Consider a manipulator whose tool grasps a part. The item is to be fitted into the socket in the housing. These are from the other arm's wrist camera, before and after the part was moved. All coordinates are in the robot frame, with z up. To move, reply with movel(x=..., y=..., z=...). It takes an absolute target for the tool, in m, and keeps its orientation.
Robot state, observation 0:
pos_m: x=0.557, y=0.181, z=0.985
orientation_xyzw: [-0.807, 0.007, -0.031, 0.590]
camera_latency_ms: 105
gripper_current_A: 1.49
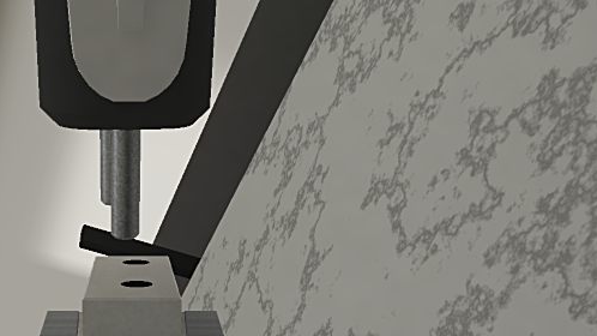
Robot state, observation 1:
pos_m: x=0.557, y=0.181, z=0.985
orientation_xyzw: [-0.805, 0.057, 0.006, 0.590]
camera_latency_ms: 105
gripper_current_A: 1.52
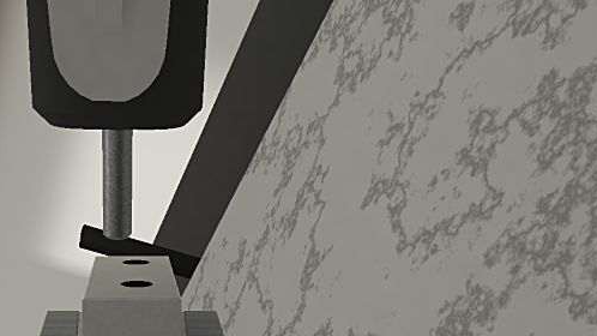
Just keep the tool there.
movel(x=0.557, y=0.181, z=0.985)
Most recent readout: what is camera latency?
105 ms
